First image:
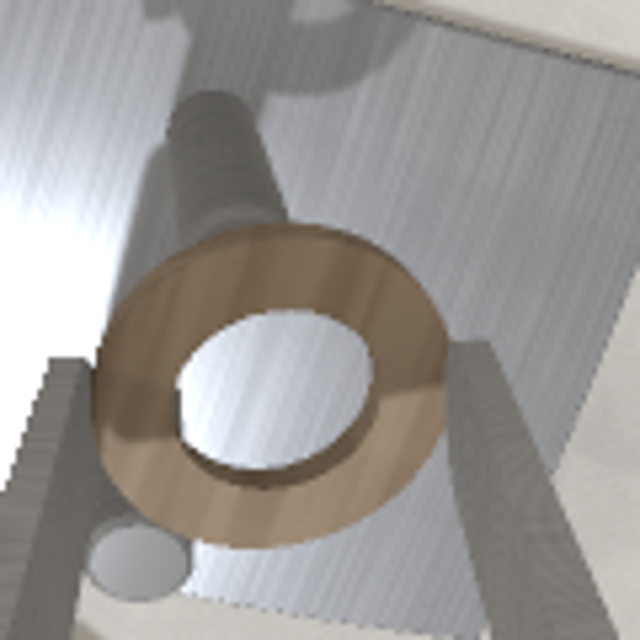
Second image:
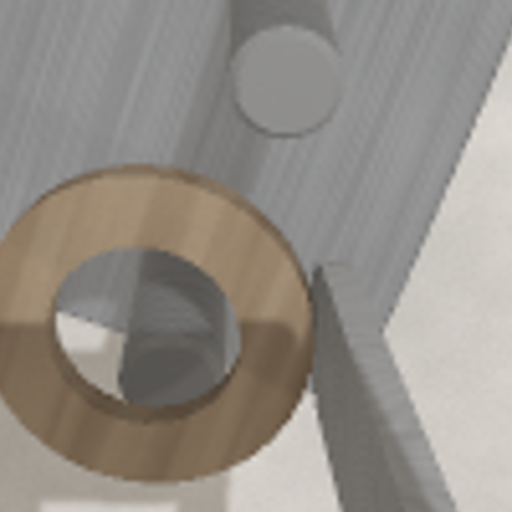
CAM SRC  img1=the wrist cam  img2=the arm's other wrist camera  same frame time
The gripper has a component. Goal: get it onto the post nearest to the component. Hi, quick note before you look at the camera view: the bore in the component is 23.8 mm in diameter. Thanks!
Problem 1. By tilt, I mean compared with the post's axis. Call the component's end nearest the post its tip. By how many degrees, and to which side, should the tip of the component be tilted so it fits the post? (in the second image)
6° to the left
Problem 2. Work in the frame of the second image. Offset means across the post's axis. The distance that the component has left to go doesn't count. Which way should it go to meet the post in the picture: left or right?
Right
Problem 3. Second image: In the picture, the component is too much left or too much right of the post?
Too much left
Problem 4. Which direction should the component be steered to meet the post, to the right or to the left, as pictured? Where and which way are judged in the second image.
It should be steered to the right.
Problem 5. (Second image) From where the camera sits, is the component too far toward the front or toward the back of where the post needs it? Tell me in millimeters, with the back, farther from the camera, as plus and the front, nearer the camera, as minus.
-12.4 mm
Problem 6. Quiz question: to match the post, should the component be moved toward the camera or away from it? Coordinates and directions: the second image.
Away from it
